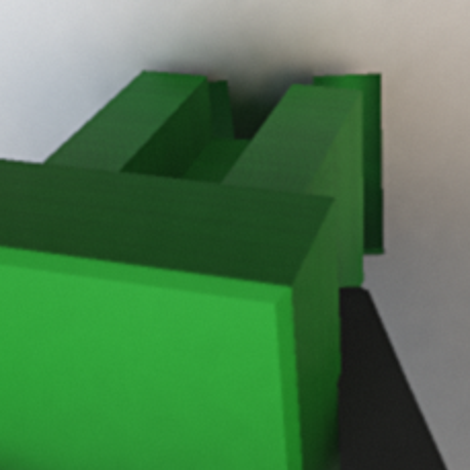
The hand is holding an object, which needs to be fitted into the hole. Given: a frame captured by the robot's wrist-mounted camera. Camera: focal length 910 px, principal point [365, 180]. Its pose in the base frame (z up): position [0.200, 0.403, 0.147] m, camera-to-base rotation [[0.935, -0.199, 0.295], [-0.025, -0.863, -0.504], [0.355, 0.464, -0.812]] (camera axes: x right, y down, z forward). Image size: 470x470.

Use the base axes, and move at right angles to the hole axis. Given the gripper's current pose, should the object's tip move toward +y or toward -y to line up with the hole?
-y

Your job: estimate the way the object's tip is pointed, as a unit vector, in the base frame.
[0.56, 0.00, -0.83]

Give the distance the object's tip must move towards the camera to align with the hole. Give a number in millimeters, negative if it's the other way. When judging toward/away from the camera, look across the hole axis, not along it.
-2

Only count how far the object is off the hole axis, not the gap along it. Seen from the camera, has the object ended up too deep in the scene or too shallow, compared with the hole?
Too shallow

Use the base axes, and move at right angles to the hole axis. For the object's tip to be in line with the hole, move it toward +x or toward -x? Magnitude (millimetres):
2 mm +x

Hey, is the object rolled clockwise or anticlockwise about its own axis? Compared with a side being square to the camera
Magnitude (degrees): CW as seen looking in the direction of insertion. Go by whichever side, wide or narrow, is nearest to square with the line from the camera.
32° anticlockwise

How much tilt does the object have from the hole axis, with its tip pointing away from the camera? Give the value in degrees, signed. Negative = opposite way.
-2

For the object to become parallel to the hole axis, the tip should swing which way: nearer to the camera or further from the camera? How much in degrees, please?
2° further

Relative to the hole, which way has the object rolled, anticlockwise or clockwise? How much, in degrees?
1° clockwise

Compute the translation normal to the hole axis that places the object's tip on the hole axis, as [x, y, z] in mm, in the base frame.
[2.5, -2.0, 0.8]

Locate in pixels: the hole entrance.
[278, 174]

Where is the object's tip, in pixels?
[257, 179]

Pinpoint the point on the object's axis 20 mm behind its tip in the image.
[201, 264]

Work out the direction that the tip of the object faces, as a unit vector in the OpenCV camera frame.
[0.23, -0.50, 0.84]

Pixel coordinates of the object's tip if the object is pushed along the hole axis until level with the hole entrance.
[258, 163]

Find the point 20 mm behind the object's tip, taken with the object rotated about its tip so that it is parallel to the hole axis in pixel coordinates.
[250, 265]
